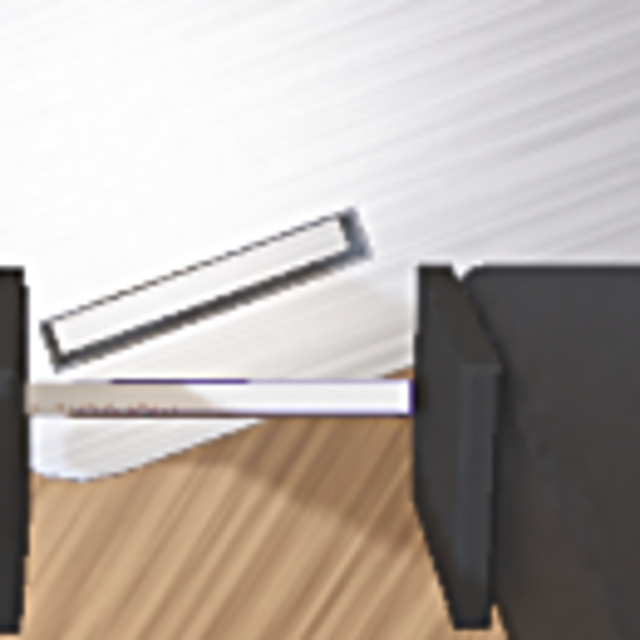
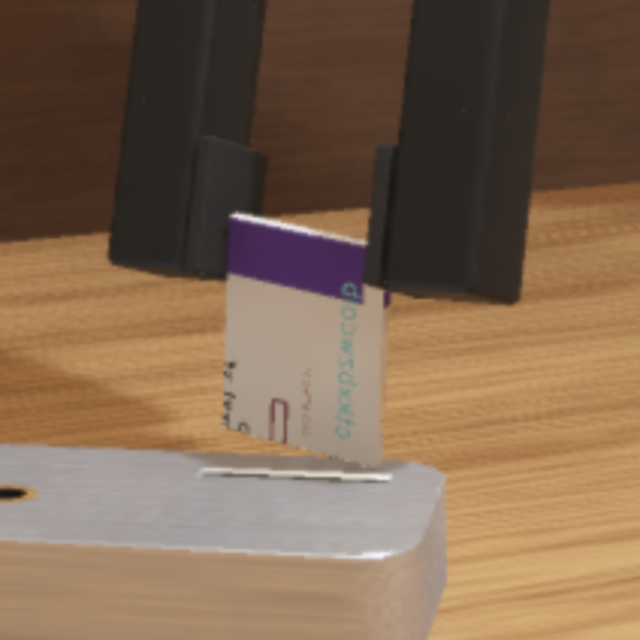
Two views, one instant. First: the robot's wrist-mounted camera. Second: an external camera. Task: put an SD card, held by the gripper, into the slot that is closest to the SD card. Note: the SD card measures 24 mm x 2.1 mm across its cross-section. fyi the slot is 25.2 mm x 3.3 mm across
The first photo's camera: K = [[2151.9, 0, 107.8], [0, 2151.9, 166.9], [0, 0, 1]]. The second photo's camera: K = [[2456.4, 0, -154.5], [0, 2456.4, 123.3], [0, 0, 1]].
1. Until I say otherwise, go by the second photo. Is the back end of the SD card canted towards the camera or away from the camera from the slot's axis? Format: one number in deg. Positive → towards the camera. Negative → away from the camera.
10

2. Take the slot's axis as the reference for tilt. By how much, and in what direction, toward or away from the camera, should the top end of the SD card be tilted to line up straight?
10° away from the camera

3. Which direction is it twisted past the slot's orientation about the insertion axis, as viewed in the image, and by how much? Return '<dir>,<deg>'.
clockwise,20

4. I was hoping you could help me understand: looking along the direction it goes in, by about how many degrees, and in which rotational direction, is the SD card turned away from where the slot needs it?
20° clockwise

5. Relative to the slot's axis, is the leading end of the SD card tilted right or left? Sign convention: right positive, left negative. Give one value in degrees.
-3

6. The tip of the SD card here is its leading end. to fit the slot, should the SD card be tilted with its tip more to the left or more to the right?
right

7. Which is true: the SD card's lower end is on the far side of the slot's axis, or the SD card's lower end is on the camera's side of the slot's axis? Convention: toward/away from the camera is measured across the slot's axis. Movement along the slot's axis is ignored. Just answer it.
Far side

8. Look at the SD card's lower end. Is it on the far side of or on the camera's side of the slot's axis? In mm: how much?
9.3 mm to the far side
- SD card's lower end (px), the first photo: (253, 404)
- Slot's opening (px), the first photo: (205, 290)
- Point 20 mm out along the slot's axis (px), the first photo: (217, 306)
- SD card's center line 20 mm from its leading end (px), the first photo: (231, 400)
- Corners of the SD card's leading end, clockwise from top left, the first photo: (97, 391), (412, 390), (413, 418), (97, 419)
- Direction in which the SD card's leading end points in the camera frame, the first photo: [0.14, 0.12, 0.98]
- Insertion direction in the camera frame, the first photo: [0.00, 0.00, 1.00]
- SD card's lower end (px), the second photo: (300, 445)
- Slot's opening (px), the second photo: (293, 475)
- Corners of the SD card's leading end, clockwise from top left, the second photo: (222, 427), (229, 423), (381, 464), (374, 469)
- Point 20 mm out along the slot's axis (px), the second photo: (290, 332)
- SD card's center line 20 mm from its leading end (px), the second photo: (306, 313)
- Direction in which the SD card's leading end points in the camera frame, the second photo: [0.01, 0.96, 0.28]
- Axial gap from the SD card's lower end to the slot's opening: 1.9 mm
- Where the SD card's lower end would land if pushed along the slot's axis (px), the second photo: (300, 458)
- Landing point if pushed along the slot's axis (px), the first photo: (252, 402)

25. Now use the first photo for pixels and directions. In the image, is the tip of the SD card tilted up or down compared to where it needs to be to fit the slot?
down

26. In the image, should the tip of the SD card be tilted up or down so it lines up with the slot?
up
